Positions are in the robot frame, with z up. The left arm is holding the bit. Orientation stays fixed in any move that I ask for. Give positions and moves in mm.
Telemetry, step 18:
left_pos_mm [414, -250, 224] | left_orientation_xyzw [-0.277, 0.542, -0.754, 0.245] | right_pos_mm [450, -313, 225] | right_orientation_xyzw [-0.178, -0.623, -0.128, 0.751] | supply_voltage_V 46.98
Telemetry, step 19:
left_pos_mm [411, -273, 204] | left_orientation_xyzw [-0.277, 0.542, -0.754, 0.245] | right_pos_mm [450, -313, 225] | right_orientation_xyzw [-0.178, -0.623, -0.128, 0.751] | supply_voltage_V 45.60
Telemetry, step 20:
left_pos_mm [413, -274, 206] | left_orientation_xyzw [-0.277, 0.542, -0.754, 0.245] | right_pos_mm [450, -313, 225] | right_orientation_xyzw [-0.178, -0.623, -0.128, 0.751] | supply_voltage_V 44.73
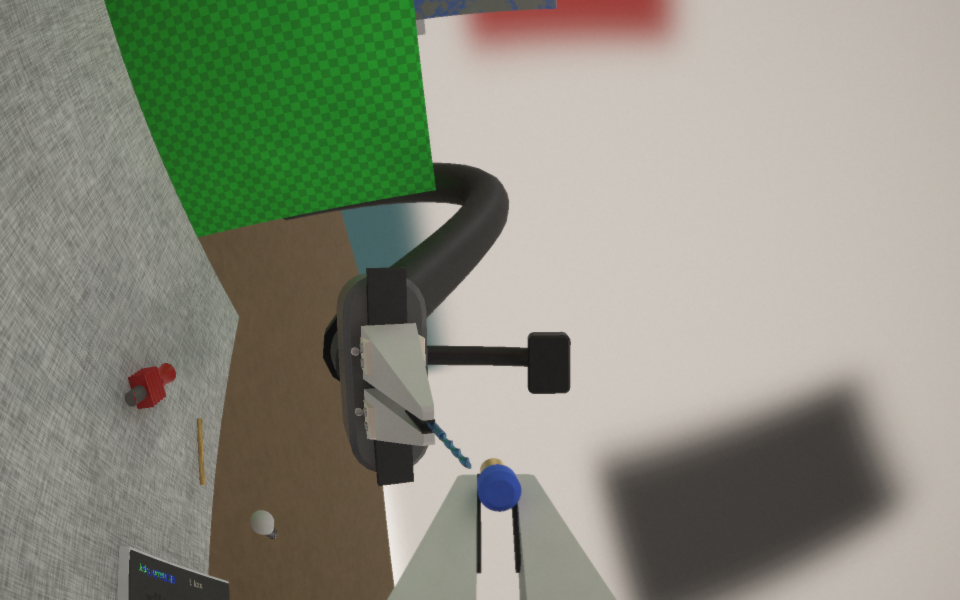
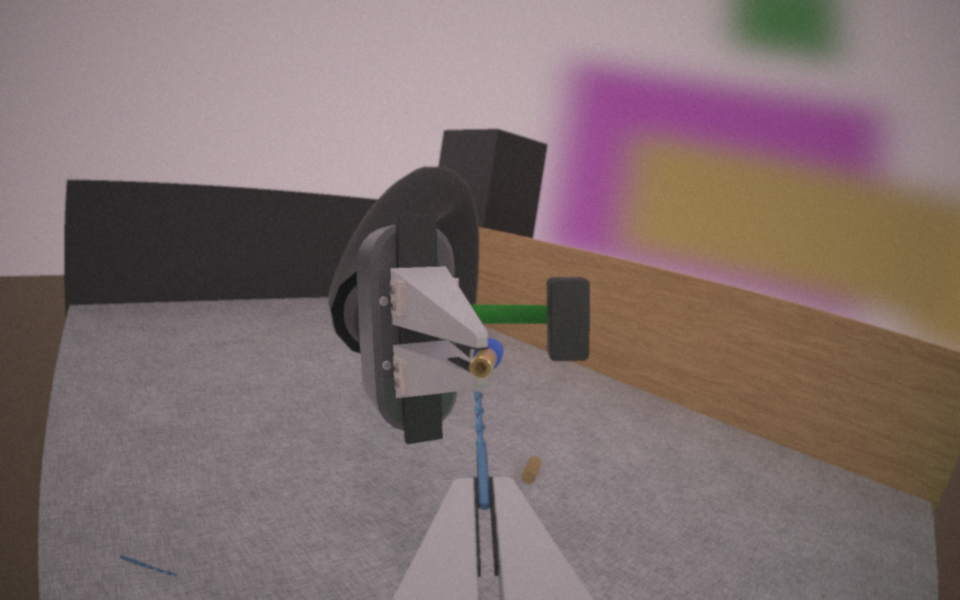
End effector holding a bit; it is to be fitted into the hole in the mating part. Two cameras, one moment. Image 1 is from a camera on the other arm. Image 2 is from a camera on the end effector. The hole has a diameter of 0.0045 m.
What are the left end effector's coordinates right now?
[413, -274, 206]
